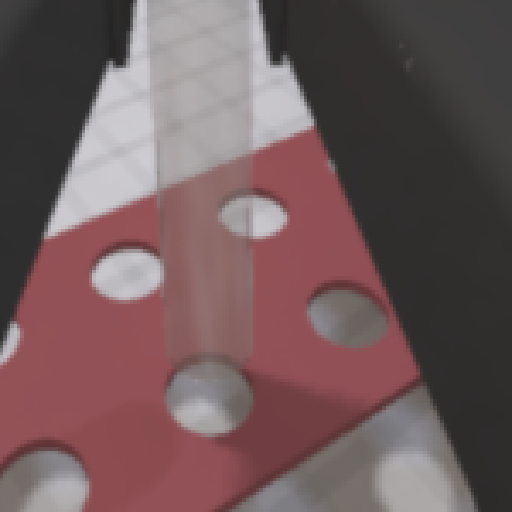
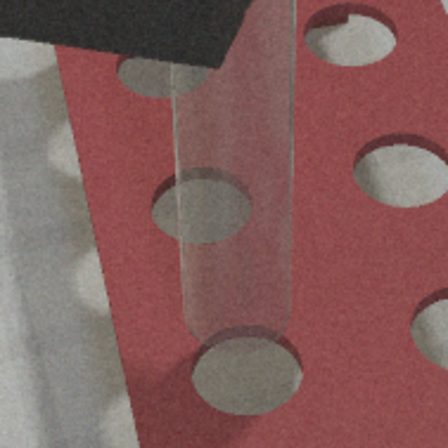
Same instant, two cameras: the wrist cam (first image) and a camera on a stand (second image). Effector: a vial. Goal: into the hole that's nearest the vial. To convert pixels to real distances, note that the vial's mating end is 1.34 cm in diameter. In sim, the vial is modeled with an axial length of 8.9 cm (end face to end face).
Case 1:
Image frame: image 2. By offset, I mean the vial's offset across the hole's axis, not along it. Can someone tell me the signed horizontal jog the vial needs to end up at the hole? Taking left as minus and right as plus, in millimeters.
+1 mm
